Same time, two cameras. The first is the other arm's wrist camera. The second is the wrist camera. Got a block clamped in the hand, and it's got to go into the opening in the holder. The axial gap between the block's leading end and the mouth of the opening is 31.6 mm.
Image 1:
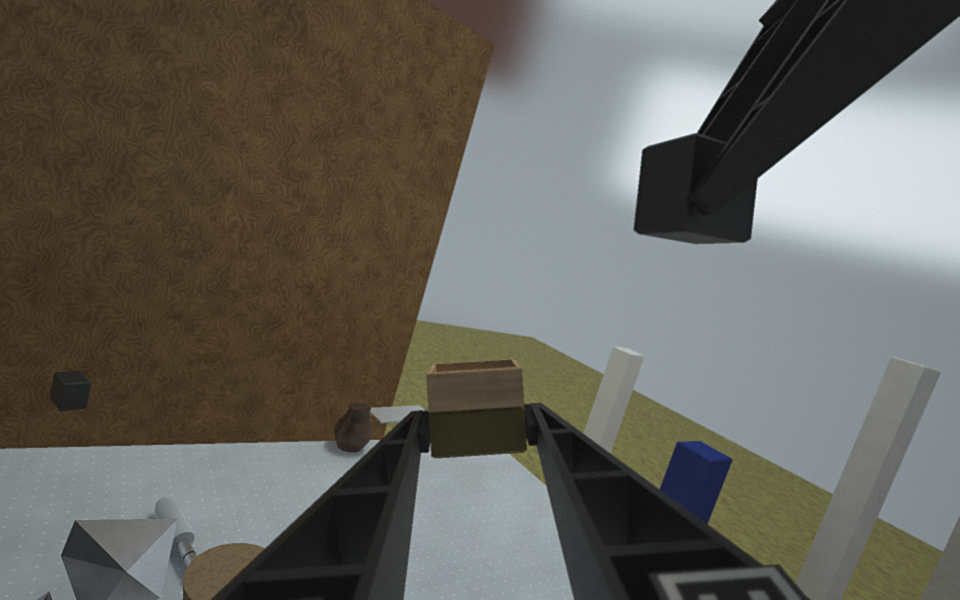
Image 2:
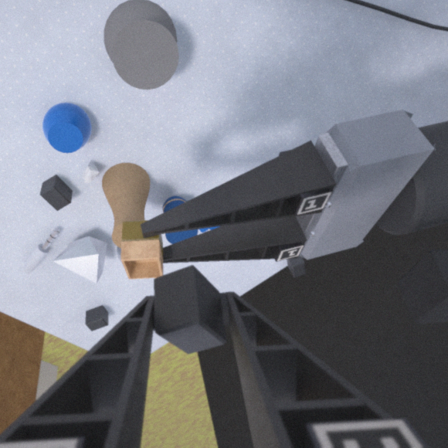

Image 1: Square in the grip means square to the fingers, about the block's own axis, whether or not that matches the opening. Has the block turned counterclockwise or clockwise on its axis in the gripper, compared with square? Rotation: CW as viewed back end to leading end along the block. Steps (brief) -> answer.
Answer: Across its leading end, its midline runs from x=668, y=239 to x=715, y=237
Square in the fingers, that would run from x=678, y=240 to x=704, y=235
So it's rolled about 26° counterclockwise
=> counterclockwise
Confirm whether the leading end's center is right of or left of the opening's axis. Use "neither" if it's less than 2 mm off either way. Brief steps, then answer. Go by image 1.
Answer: Leading end at x=690, y=238, opening at x=473, y=365
Gap along the axis ≈ 31.6 mm
Pushed straight in, it lands at x=698, y=364
Its miss has a component of 222.4 px right
Scale that way ≈ 3.72 px/mm
Offset = 222.4 / 3.72 = 59.8 mm
=> right
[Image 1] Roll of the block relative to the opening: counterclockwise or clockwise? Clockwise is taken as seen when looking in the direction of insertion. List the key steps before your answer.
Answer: Across its leading end, its midline runs from x=668, y=239 to x=715, y=237
Matched to the opening, that would run from x=678, y=240 to x=704, y=235
So it's rolled about 25° counterclockwise
=> counterclockwise
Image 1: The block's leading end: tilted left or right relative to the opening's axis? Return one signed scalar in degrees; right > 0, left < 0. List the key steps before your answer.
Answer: Leading end at x=690, y=238
20 mm back along its center line: x=699, y=158
If it were straight, that would be at x=686, y=158
The difference has a component of 13.5 px right
At about 4.28 px/mm, that's 13.5 / 4.28 = 3.2 mm
Its back end leans asin(3.2 / 20) = 9° that way, so its leading end points left
=> -9
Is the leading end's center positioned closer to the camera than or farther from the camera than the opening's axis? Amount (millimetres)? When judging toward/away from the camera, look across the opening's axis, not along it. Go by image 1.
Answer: 12.0 mm closer
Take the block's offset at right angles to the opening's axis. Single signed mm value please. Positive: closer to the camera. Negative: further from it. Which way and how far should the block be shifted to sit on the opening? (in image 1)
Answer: -12.0
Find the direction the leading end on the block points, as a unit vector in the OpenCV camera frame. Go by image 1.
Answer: [-0.10, 0.99, 0.04]
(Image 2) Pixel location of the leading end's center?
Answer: x=187, y=283
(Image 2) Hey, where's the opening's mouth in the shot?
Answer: x=143, y=269
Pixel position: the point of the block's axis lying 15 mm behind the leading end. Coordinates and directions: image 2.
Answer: x=191, y=320
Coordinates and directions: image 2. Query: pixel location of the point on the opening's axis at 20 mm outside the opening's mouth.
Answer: x=142, y=304
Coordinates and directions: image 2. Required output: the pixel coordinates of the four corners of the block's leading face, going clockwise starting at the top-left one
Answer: x=157, y=277, x=192, y=264, x=215, y=289, x=183, y=299
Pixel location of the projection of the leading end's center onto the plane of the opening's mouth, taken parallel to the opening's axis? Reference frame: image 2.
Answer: x=184, y=213
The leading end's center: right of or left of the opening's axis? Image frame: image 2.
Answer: right
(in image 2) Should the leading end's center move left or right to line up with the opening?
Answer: left
